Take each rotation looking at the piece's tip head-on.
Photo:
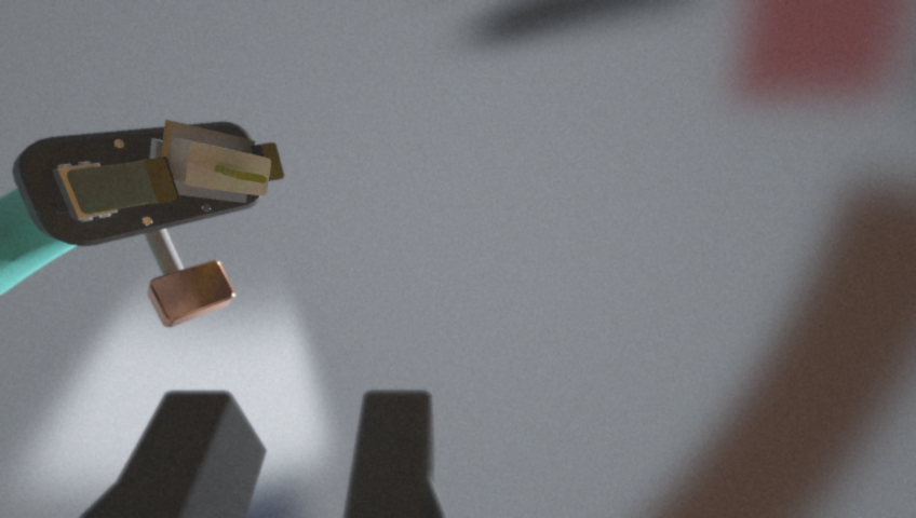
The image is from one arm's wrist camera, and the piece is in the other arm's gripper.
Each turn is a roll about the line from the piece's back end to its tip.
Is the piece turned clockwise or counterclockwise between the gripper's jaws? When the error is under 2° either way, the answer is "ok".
clockwise

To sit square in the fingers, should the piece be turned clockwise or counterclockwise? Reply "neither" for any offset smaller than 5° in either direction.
counterclockwise
